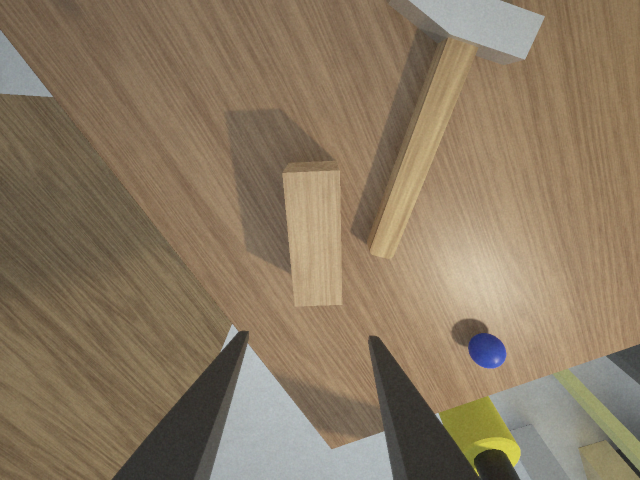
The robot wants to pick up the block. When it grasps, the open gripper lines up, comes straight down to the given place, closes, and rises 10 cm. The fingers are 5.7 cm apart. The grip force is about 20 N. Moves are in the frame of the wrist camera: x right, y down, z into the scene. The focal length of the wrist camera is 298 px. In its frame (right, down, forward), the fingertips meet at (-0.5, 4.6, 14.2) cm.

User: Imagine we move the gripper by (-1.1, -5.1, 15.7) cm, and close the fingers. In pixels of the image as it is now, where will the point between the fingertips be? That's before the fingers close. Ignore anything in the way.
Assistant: (303, 235)

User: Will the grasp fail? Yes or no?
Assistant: Yes

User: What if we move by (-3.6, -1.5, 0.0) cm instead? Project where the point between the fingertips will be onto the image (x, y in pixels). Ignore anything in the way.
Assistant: (234, 304)

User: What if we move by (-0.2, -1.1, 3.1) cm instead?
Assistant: (307, 300)

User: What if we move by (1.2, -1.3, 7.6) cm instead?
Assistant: (329, 285)

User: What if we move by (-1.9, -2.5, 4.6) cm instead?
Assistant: (281, 273)
